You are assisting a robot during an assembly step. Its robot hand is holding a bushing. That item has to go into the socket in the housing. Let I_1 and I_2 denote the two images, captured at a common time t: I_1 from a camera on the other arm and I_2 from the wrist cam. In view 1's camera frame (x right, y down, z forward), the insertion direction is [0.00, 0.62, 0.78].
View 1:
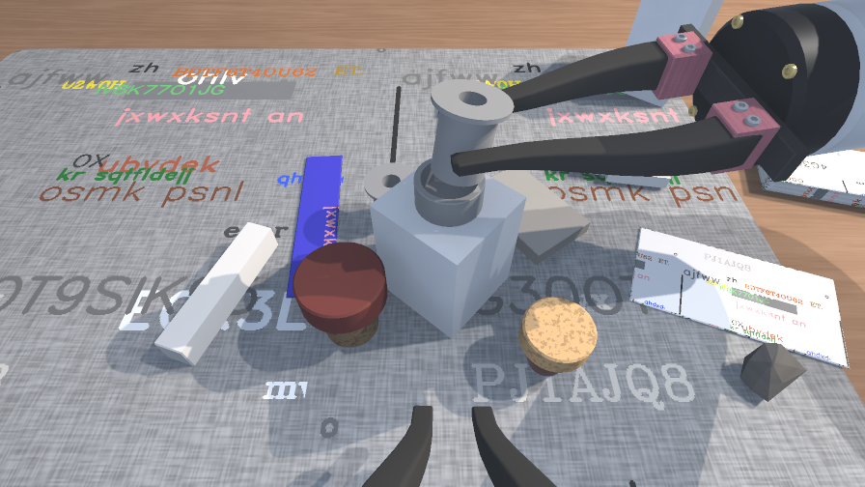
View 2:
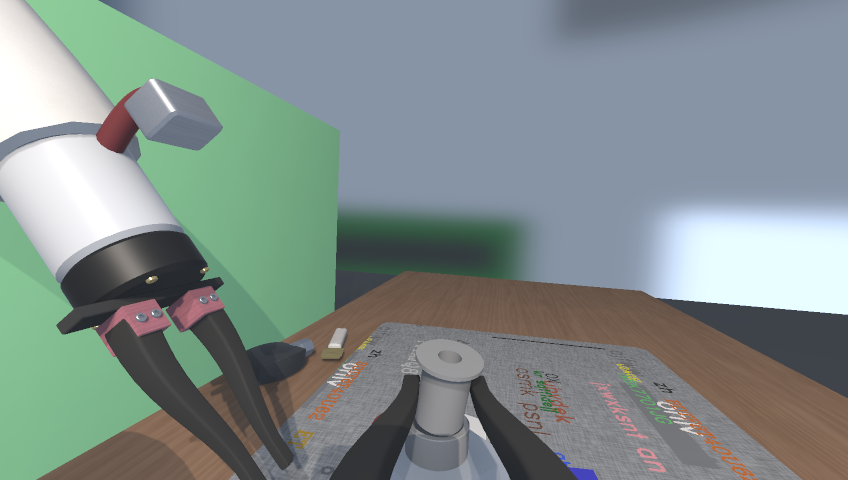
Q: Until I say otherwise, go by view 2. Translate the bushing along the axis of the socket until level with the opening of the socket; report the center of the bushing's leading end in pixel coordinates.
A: [438, 425]
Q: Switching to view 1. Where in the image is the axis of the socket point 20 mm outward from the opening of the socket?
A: [451, 141]
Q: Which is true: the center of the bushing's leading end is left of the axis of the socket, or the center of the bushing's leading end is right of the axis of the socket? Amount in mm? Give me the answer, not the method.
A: Right, 3.4 mm
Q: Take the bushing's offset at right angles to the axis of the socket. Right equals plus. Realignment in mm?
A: -3.4 mm
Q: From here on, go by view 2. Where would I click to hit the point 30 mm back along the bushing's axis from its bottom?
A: [448, 362]
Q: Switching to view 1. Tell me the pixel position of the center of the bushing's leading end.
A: [457, 169]
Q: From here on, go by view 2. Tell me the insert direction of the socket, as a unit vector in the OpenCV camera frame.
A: [-0.05, 0.99, 0.09]
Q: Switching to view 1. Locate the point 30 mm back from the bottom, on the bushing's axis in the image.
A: [471, 106]
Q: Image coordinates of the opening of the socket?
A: [449, 178]
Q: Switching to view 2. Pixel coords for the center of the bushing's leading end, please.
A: [438, 417]
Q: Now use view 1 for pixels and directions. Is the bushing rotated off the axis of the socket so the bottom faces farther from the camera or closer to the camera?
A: Closer
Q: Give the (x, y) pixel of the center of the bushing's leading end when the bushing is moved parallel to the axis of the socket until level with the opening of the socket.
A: [457, 176]
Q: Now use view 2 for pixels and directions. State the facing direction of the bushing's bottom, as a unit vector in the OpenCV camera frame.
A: [-0.15, 0.96, 0.24]
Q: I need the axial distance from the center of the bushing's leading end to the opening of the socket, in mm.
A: 4.2 mm
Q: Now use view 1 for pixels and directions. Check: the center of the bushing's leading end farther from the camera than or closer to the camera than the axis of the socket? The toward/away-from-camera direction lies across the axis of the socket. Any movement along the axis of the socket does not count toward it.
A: Farther
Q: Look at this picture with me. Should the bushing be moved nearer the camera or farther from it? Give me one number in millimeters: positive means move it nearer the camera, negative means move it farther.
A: +0.9 mm
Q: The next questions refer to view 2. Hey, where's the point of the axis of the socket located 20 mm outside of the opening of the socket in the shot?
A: [440, 382]
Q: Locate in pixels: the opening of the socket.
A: [437, 421]
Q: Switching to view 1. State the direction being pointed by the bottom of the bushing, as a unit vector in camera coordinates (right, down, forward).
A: [-0.13, 0.71, 0.69]
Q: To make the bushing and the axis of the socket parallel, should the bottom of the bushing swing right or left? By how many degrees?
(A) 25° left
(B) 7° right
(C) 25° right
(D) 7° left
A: B
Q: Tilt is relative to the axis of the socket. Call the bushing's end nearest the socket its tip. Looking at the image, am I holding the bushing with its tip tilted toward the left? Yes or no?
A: Yes
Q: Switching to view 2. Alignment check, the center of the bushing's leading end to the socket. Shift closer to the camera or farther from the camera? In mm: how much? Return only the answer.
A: Farther, 3.5 mm
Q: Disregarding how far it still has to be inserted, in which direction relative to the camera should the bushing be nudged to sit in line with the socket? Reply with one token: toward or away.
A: away
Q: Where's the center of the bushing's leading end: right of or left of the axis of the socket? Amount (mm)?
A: Right, 0.3 mm
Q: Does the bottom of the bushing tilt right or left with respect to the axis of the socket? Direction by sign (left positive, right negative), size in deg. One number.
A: +6
